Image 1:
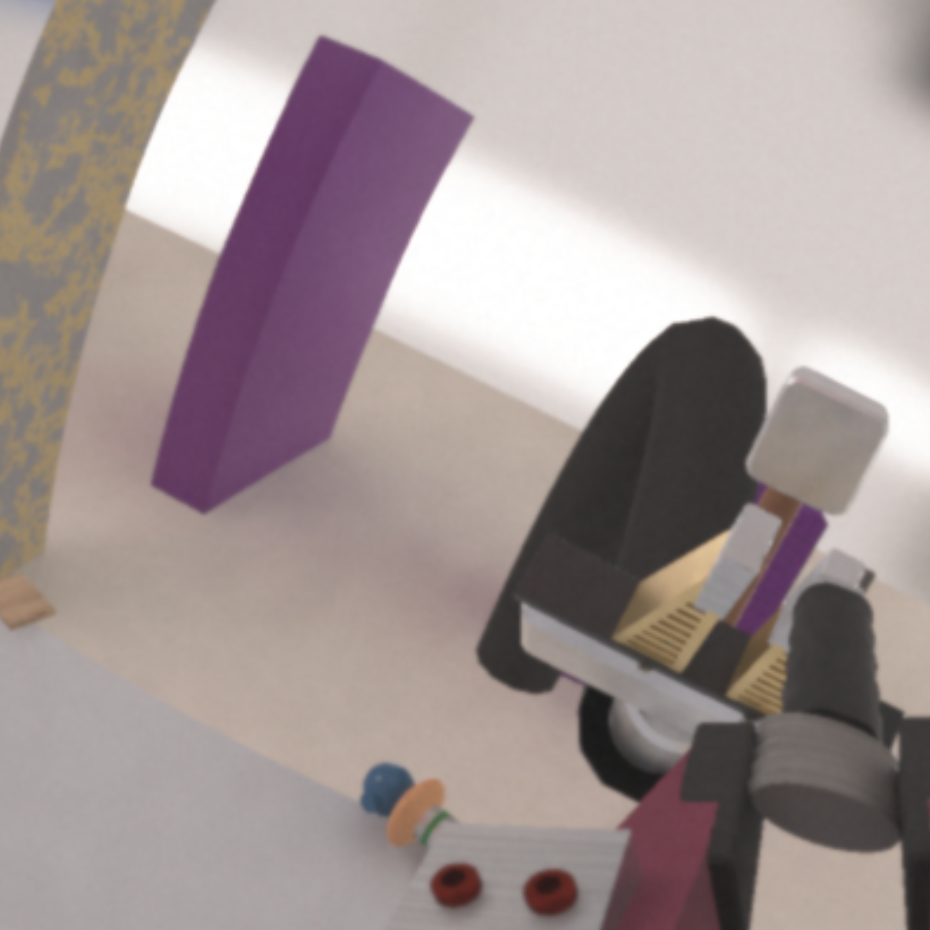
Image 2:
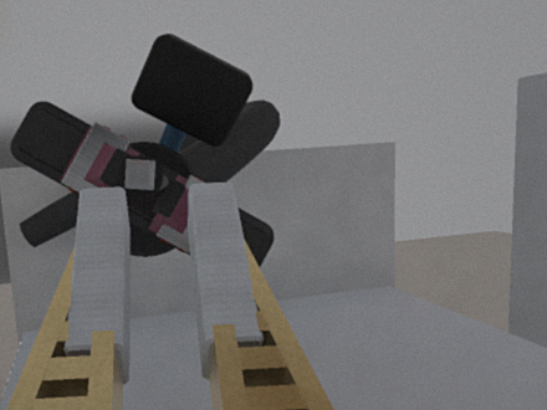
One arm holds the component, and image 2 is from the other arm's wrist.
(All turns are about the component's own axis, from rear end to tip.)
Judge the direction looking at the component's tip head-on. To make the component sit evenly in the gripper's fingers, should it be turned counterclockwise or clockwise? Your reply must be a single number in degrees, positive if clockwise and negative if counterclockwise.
25
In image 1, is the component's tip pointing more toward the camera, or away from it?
away
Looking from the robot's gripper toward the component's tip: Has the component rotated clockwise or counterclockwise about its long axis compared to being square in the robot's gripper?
clockwise
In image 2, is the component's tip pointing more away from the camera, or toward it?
toward
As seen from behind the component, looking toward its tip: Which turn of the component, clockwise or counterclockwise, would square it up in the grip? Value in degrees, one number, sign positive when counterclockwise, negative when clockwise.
25
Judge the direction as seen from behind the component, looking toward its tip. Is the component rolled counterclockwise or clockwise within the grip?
clockwise
